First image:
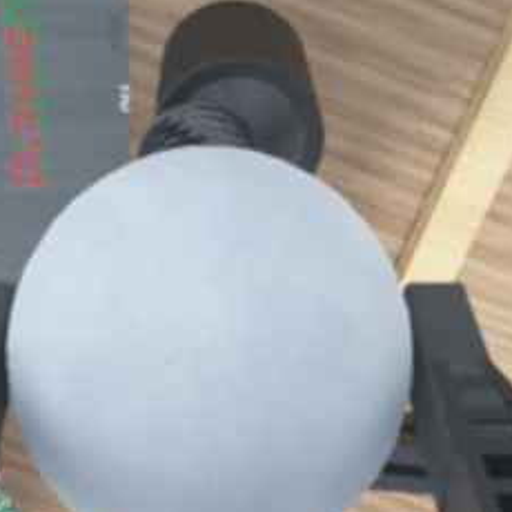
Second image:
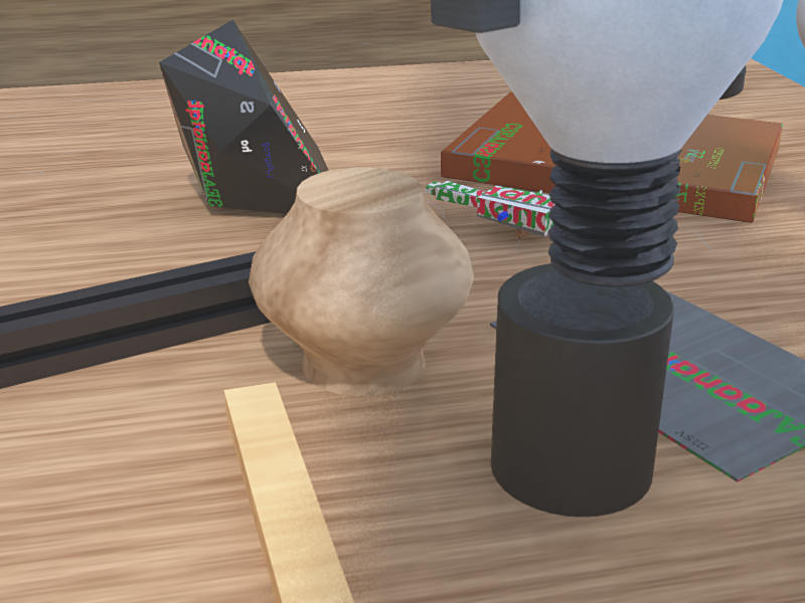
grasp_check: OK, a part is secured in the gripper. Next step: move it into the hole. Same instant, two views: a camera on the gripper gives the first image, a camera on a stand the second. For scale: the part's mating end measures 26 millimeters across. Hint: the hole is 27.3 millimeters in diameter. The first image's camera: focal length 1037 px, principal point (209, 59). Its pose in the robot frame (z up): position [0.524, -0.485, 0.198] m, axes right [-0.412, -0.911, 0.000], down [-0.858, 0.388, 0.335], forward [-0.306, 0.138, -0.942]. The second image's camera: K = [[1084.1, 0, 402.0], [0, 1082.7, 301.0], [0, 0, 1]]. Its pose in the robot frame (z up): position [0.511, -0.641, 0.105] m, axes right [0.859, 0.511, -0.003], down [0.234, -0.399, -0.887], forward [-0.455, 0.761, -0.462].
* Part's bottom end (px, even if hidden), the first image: (200, 156)
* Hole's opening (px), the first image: (238, 140)
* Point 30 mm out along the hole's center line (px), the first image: (242, 209)
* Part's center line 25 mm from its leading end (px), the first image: (203, 221)
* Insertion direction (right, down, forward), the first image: [0.00, -0.34, 0.94]
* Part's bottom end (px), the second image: (611, 262)
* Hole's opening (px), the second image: (585, 298)
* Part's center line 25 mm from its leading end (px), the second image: (615, 145)
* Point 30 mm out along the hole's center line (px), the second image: (597, 158)
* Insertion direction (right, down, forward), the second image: [0.00, 0.89, 0.46]
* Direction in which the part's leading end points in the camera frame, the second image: [0.06, 0.89, 0.44]
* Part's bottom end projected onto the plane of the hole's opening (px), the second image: (609, 286)
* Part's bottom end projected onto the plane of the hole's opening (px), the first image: (200, 144)

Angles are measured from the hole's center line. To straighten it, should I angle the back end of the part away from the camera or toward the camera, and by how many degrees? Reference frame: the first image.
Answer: Toward the camera, 3 degrees

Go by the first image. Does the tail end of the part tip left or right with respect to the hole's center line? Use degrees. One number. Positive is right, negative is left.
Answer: 2

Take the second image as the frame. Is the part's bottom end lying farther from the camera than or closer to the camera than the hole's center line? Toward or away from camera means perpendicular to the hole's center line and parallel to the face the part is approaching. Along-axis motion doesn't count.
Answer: Farther
